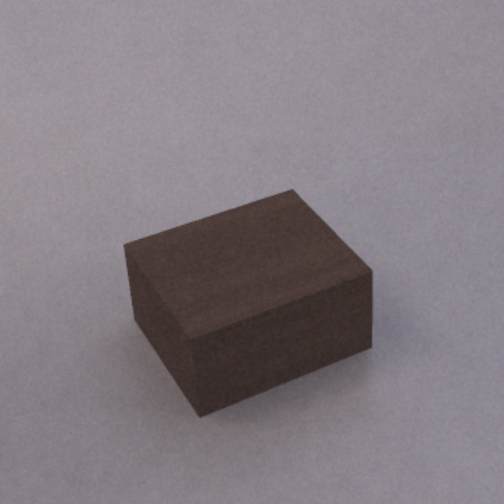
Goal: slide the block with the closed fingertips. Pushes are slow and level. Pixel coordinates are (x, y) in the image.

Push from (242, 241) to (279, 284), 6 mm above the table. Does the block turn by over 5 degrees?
Yes.
